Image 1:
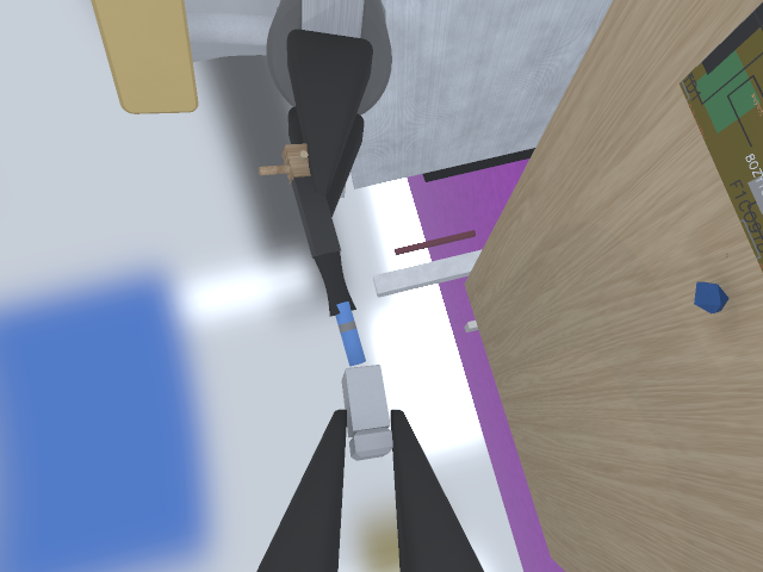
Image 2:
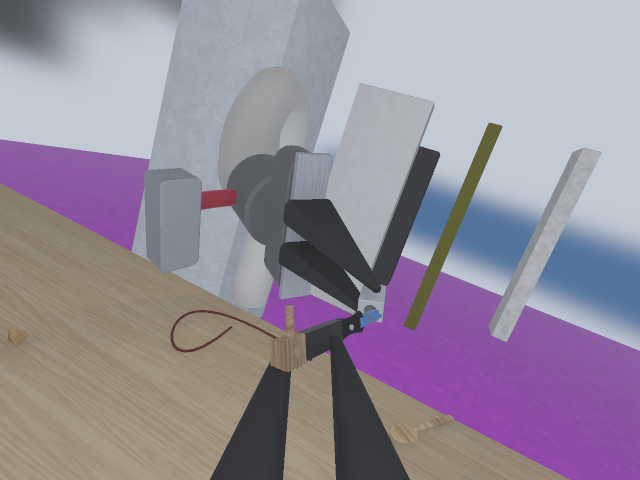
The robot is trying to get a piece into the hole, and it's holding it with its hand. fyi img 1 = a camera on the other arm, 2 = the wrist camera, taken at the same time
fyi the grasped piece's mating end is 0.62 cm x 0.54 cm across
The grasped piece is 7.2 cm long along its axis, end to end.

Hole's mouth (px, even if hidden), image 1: [360, 371]
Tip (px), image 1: [357, 363]
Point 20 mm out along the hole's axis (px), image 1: [351, 311]
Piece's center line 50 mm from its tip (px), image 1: [314, 211]
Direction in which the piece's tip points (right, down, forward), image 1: [0.28, 0.96, -0.07]
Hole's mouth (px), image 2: [370, 311]
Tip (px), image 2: [374, 315]
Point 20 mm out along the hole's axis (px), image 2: [365, 331]
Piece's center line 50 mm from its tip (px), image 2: [317, 339]
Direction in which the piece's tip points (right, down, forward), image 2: [0.53, 0.02, 0.85]
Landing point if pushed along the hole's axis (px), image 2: [375, 312]
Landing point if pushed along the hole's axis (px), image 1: [359, 374]

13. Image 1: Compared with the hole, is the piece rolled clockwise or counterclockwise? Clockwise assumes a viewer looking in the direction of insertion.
Counterclockwise

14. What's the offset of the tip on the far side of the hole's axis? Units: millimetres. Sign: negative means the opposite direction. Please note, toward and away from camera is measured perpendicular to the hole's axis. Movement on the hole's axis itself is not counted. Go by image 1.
2.4

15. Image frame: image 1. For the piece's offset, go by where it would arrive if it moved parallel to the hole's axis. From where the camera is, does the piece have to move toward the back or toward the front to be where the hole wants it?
front

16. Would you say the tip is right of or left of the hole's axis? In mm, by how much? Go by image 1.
Left, 0.3 mm

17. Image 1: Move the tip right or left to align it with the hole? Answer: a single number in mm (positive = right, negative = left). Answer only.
0.3

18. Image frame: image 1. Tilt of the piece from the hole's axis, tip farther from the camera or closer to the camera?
Farther

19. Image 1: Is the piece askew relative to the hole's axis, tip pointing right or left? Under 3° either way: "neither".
Right

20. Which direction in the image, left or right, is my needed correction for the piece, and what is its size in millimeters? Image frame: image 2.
Left, 2.4 mm

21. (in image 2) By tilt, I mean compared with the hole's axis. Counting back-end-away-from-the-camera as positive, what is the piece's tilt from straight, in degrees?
-10 degrees
